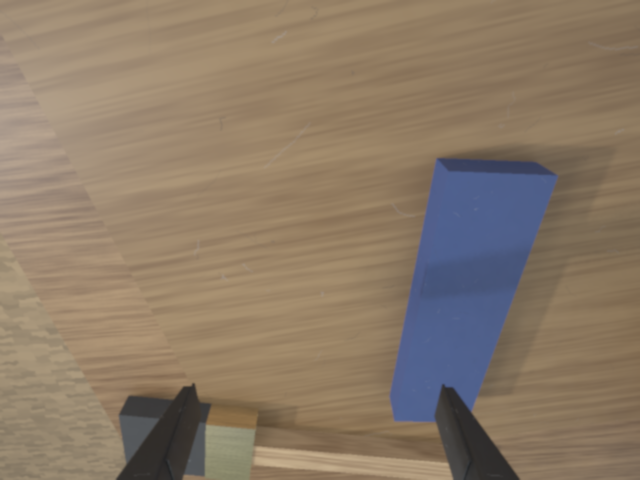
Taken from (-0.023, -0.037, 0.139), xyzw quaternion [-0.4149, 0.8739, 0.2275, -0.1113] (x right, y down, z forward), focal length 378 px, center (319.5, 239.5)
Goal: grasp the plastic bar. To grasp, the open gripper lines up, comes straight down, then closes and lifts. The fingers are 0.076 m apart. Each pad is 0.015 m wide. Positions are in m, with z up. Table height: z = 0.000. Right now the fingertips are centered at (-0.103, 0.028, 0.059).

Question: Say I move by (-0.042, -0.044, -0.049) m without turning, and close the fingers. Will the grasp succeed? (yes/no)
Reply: yes

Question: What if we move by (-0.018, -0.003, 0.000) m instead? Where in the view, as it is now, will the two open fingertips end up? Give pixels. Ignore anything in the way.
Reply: (245, 423) and (473, 424)

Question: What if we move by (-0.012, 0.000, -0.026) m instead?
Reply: (240, 358) and (435, 359)

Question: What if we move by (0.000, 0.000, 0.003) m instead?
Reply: (195, 408) and (441, 409)

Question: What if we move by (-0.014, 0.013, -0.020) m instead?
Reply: (218, 387) and (413, 388)
